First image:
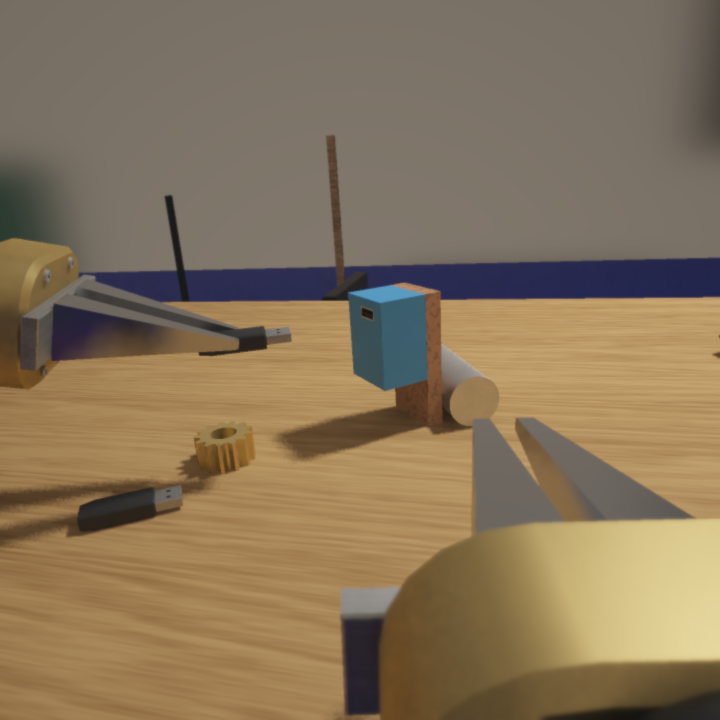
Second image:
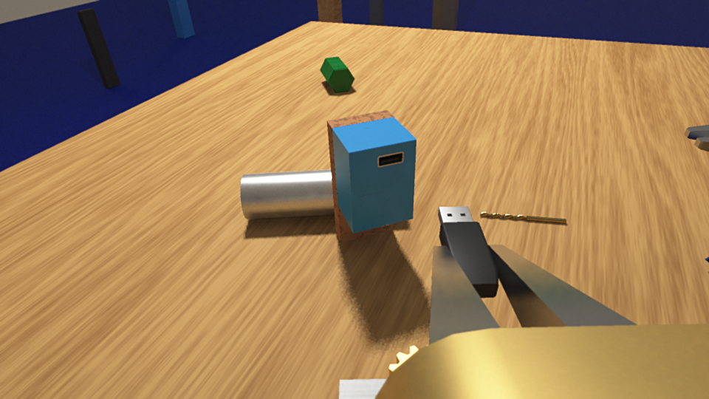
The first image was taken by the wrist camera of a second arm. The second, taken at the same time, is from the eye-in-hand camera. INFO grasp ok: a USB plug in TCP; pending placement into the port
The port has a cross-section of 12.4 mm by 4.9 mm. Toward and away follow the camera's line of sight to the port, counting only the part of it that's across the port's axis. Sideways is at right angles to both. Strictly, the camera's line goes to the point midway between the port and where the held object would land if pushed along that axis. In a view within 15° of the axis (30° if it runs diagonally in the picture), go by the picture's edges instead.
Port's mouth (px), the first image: [367, 313]
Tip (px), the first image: [290, 334]
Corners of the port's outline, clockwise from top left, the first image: [361, 307], [372, 311], [373, 320], [361, 315]
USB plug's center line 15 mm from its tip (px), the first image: [259, 338]
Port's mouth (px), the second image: [390, 159]
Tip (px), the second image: [452, 210]
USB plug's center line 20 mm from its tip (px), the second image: [463, 243]
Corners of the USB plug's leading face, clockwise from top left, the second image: [438, 206], [468, 206], [466, 214], [437, 215]
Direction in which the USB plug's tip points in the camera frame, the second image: [-0.01, -0.58, 0.81]
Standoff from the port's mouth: 47.9 mm
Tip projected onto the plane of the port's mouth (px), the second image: [405, 157]
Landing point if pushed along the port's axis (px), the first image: [374, 317]
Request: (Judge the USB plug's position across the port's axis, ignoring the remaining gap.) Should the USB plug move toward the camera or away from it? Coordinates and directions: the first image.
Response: away
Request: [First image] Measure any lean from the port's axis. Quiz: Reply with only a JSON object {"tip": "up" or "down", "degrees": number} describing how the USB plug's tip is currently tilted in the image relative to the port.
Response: {"tip": "down", "degrees": 4}
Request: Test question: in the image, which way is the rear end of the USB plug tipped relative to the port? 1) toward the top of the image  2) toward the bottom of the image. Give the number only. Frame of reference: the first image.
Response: 1
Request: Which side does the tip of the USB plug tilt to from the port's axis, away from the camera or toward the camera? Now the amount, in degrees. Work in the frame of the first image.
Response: 17° toward
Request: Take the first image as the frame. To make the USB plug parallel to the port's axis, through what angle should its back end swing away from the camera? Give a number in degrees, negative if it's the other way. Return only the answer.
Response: -17
